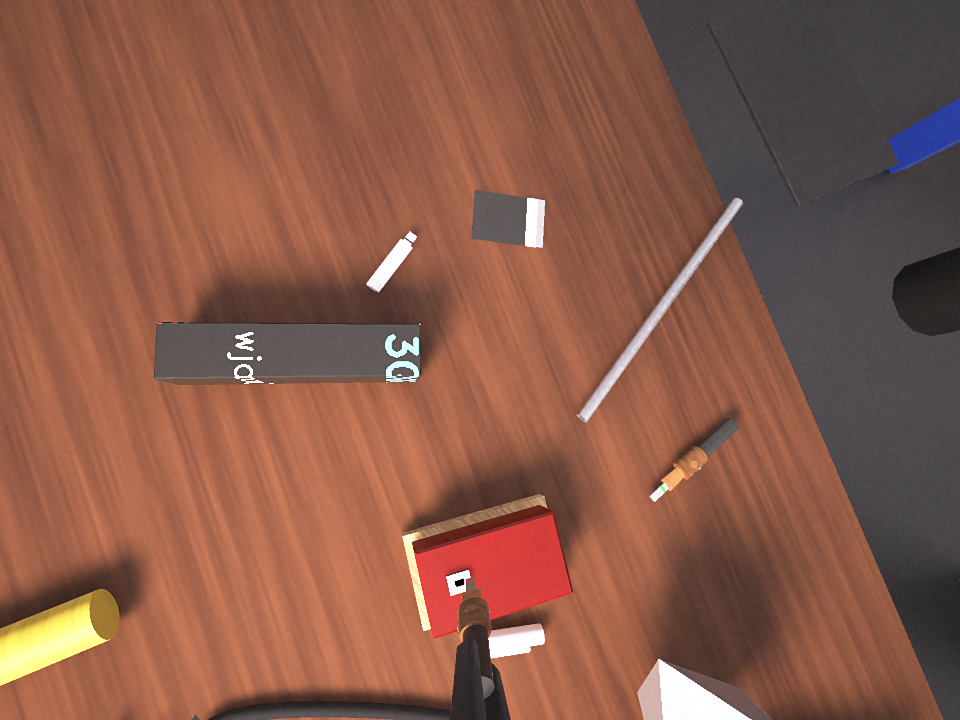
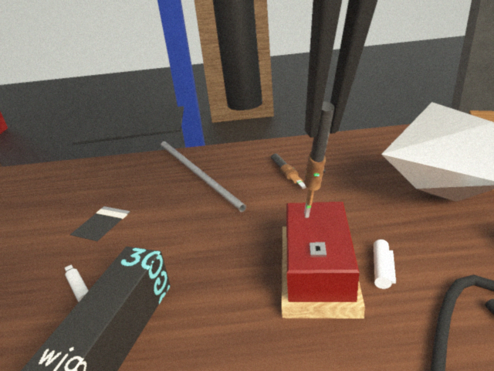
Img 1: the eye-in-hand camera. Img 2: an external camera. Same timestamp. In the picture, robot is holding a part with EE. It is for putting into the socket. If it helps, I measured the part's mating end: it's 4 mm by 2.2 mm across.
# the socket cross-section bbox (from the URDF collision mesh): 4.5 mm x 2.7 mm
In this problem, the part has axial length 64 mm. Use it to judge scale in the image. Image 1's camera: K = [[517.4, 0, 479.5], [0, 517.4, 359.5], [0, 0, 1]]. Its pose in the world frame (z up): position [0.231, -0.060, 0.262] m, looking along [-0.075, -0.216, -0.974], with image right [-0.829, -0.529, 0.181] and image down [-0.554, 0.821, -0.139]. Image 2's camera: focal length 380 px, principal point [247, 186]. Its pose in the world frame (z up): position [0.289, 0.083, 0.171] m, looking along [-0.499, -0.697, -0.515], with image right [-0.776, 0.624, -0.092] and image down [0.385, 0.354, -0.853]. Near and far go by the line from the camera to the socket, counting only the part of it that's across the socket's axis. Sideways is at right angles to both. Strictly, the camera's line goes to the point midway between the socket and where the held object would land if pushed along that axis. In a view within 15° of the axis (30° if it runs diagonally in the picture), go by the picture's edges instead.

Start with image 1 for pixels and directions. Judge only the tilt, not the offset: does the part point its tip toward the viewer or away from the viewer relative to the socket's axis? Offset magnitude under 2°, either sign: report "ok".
Toward

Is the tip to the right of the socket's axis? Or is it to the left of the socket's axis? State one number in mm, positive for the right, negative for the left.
4.3

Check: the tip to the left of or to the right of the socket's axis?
Right

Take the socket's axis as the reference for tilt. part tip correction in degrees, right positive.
-11

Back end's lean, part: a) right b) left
b

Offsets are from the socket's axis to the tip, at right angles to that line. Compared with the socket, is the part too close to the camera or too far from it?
Too close
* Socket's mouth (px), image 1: [459, 582]
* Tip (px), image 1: [470, 580]
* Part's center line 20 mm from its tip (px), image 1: [472, 606]
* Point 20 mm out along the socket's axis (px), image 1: [467, 597]
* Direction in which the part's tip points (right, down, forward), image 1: [-0.05, -0.03, 1.00]
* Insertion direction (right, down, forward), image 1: [-0.18, 0.14, 0.97]
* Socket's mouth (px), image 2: [317, 248]
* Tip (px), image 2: [306, 215]
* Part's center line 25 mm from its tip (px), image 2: [313, 178]
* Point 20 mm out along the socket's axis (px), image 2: [318, 218]
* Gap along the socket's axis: 20.3 mm
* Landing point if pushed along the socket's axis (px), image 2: [306, 245]
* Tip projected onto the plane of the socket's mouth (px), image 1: [463, 567]

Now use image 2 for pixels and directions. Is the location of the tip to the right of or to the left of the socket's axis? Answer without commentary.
Left

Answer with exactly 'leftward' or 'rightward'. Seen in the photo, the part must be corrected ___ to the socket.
rightward
